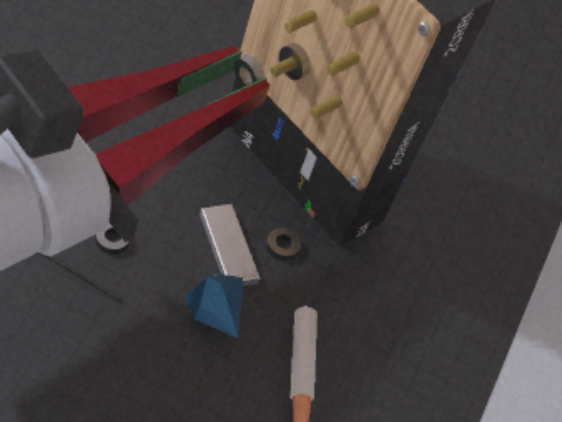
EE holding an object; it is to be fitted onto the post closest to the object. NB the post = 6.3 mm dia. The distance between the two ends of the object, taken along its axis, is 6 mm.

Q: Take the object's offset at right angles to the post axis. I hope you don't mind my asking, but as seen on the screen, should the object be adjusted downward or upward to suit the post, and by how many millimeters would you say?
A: Downward, 5 mm
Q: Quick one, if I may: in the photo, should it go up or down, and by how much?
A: Down, 5 mm
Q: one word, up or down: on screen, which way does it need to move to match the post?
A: down
